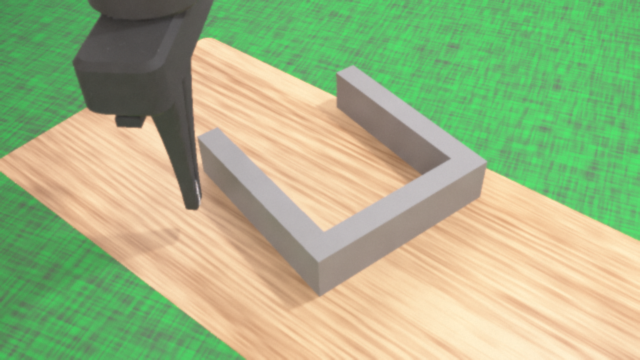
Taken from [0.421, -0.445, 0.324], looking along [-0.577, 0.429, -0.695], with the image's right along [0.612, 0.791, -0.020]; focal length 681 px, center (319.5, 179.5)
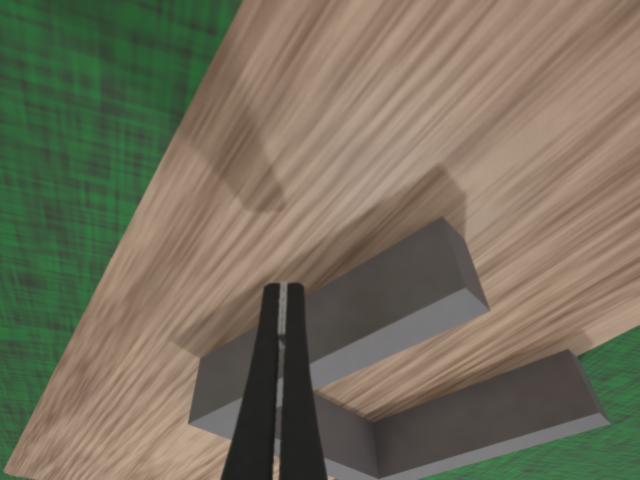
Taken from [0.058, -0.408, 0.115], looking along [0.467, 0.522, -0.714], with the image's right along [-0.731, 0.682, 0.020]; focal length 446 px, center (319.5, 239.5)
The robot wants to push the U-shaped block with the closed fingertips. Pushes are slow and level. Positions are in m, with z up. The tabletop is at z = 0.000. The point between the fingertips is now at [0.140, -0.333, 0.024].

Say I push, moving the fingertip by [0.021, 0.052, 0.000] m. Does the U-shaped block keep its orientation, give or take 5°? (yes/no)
yes
